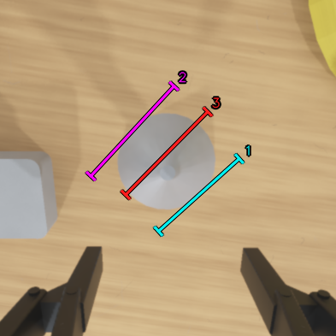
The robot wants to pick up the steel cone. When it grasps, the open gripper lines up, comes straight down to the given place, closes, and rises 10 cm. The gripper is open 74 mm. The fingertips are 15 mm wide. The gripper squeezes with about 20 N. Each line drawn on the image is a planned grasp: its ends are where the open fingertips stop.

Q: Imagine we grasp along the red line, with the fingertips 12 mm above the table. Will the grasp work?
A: No
